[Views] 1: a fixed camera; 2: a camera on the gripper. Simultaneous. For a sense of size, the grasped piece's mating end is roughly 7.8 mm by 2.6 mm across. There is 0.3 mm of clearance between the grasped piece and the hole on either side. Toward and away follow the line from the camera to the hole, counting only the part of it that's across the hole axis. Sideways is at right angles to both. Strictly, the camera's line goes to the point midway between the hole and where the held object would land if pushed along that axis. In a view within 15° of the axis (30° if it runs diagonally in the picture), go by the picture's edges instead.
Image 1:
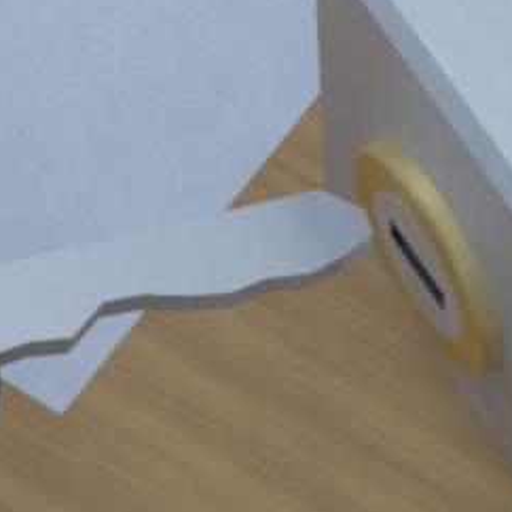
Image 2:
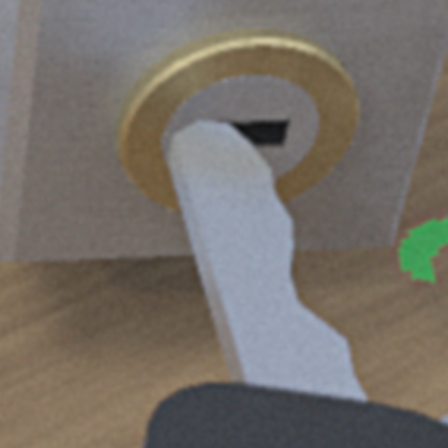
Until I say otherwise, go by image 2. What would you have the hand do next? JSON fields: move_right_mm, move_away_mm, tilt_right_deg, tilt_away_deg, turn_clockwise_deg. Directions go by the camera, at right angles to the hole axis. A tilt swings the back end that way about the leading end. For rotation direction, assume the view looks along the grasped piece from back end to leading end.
{"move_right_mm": 2.2, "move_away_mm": 4.0, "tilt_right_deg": 5, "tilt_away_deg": 13, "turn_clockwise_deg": -3}
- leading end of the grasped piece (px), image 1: [366, 229]
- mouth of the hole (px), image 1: [417, 265]
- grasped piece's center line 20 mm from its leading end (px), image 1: [134, 285]
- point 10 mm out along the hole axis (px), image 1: [312, 321]
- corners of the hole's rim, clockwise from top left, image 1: [390, 217], [444, 294], [444, 313], [391, 237]
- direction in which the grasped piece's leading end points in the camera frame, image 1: [0.92, -0.22, 0.34]
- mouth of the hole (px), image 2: [240, 134]
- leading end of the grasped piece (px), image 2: [211, 134]
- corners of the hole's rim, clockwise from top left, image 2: [195, 122], [290, 118], [284, 145], [190, 150]
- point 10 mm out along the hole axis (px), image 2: [286, 217]
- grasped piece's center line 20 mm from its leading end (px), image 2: [263, 285]
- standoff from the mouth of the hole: 2 mm
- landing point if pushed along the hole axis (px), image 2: [200, 115]
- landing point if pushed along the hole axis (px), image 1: [392, 215]
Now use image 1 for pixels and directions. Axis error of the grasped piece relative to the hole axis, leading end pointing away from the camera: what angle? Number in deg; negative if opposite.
4
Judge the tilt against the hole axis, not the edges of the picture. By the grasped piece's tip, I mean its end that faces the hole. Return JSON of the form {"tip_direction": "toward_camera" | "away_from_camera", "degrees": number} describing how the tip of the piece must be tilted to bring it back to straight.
{"tip_direction": "toward_camera", "degrees": 4}
